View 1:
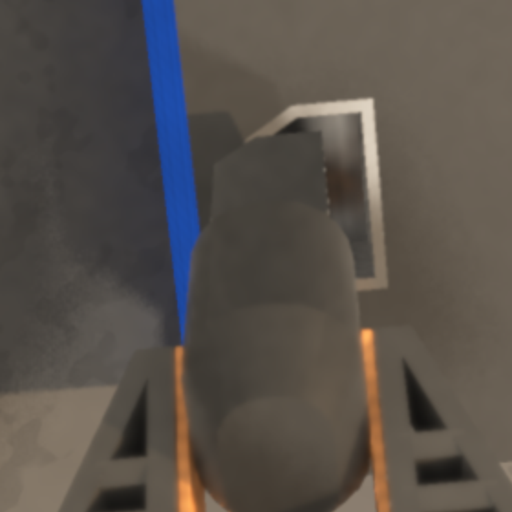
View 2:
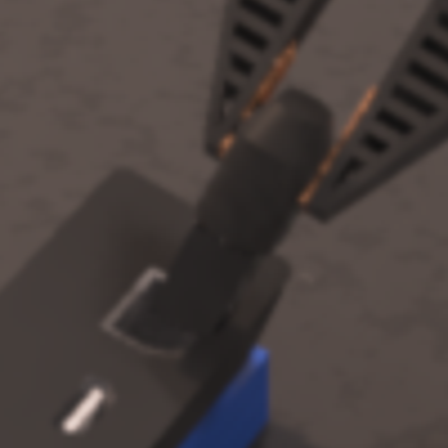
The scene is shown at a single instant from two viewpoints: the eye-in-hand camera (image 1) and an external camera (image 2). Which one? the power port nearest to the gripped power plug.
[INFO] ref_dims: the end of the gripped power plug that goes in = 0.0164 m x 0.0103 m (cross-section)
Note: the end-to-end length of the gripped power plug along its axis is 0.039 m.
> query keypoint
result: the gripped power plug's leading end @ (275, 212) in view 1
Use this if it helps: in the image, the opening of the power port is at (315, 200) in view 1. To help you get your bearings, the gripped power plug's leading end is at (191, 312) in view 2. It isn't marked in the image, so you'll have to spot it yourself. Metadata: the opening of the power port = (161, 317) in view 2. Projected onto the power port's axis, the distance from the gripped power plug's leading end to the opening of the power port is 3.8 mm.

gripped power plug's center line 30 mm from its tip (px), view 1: (277, 395)
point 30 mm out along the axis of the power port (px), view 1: (319, 277)
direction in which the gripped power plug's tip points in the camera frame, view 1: [-0.05, -0.49, 0.87]
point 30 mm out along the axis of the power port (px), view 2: (228, 177)
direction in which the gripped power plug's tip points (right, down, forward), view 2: [-0.50, 0.82, 0.28]
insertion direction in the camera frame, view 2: [-0.44, 0.72, 0.53]
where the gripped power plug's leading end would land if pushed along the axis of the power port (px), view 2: (183, 330)
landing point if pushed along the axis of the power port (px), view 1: (275, 204)
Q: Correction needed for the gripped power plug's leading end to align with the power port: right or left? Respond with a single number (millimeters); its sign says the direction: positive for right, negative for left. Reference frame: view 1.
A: 3.9
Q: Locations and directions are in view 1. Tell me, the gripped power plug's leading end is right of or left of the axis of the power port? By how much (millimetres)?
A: left, 3.9 mm
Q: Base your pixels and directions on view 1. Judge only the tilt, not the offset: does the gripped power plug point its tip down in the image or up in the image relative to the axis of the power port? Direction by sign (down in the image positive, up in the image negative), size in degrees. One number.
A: -16
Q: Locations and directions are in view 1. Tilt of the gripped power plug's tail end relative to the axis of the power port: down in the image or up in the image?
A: down
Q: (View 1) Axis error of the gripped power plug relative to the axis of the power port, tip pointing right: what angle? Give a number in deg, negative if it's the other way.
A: -1
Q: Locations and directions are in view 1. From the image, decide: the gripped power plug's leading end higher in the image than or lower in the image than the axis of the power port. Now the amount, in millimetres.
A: lower, 0.3 mm
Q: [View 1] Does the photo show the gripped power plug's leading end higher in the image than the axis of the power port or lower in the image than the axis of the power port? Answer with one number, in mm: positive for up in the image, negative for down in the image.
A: -0.3
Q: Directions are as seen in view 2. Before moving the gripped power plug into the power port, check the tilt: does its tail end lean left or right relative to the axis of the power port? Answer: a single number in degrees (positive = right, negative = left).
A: 3
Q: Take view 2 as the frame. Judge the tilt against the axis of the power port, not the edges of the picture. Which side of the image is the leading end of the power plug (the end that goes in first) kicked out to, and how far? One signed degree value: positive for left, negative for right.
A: 3°
